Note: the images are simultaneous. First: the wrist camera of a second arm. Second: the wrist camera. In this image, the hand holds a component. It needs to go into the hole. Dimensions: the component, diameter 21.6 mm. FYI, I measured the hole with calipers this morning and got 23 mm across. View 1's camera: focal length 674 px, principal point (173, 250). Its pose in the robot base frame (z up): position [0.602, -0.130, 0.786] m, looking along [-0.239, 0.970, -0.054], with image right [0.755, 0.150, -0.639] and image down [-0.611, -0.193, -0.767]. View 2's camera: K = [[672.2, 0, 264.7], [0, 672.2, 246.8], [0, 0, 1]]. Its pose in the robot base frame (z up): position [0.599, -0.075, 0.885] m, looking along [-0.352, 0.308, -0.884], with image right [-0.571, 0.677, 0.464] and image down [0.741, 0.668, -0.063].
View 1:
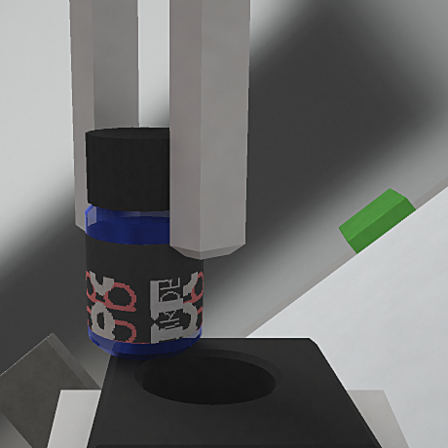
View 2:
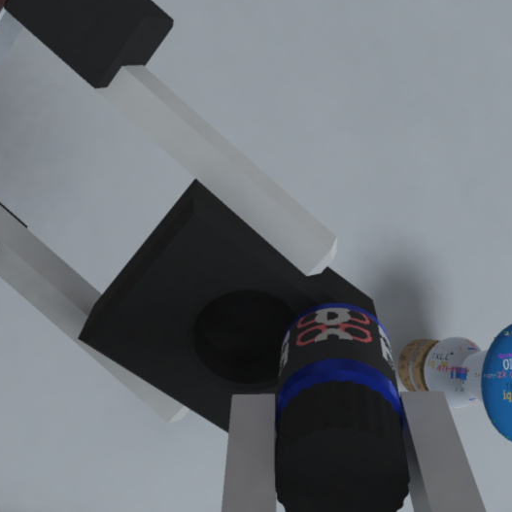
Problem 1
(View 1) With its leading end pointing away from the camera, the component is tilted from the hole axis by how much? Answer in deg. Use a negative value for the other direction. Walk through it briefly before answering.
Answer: If it were straight, the component would be seen about 71° from end-on
It's seen about 67° from end-on
Its back end leans 71 - 67 = 4° towards the camera, so its leading end points away from the camera
Answer: +4
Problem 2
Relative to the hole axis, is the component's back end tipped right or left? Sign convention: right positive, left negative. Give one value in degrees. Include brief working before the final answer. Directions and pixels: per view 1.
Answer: Leading end at (145, 340)
30 mm back along its center line: (144, 185)
If it were straight, that would be at (144, 183)
The difference has a component of 0.7 px right
At about 5.53 px/mm, that's 0.7 / 5.53 = 0.1 mm
Its back end leans asin(0.1 / 30) = 0° that way
Answer: 0
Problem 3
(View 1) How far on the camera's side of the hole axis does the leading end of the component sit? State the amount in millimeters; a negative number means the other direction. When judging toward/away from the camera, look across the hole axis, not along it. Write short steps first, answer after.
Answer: View 1: leading end at (145, 340), hole at (208, 373)
View 2: leading end at (335, 345), hole at (247, 341)
Let g be the gap along the axis, d the offset away from view 1's camera, and s the offset to the right in view 1
s ≈ -11.3 mm
In view 1 it looks 6.0 mm out along the axis: 0.93 g + 0.37 d + 0.02 s = 6.0
In view 2 it looks 17.9 mm across the axis (right is positive): 0.82 d - 0.57 s = 17.9
Solving: g = 1.1 mm, d = 14.0 mm
Answer: -14.0
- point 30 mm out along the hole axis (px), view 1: (210, 199)
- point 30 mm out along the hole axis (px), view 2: (240, 443)
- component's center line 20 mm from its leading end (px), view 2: (337, 404)
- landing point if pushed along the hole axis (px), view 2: (335, 342)
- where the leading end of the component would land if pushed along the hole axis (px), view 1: (145, 346)
